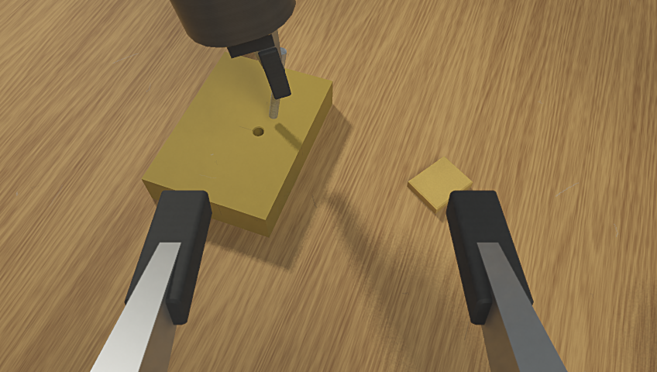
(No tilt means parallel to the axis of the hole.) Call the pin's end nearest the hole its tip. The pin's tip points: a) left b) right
a

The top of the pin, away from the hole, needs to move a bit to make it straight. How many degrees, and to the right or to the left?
10° to the left

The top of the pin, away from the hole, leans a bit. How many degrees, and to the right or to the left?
10° to the right

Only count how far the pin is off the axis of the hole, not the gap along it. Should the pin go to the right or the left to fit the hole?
It should go to the left.

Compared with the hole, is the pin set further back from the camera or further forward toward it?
Further back

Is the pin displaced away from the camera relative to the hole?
Yes
